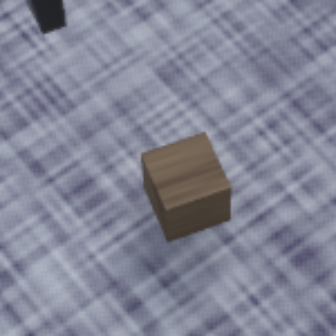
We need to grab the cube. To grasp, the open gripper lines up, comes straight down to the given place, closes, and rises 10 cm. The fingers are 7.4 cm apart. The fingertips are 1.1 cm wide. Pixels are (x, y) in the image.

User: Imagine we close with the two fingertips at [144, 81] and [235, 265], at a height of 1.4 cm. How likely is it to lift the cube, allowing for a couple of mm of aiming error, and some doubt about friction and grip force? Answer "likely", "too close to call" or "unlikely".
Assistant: likely
